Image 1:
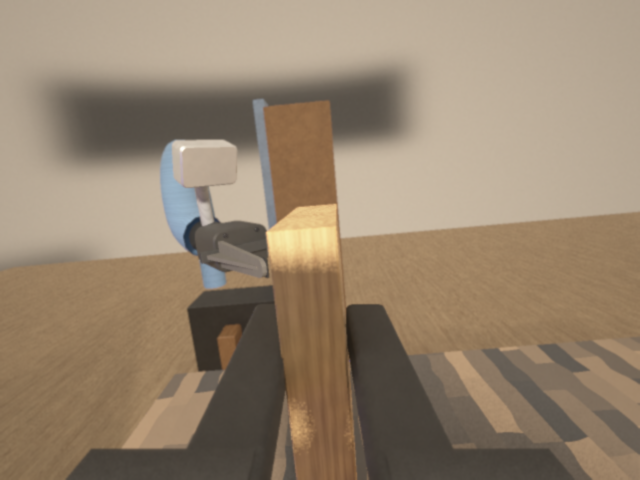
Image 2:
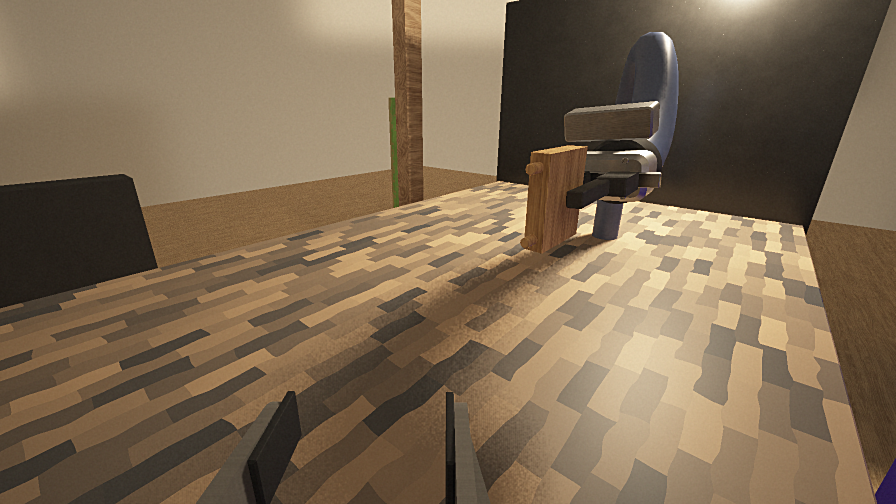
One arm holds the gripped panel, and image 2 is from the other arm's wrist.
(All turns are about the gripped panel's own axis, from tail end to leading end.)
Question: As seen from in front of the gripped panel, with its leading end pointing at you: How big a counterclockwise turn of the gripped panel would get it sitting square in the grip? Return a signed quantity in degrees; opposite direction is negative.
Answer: 5.2

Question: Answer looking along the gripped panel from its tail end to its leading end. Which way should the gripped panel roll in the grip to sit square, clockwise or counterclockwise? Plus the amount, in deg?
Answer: Clockwise, 5.2°
